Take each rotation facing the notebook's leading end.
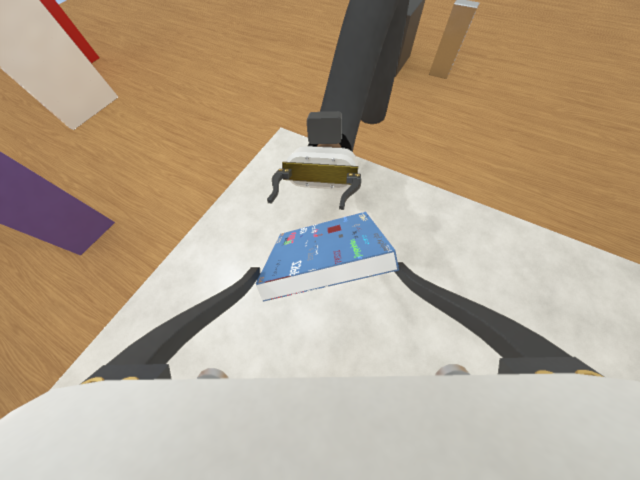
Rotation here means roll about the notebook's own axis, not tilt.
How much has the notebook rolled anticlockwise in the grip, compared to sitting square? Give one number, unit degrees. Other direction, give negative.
-13

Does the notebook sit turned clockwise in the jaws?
yes
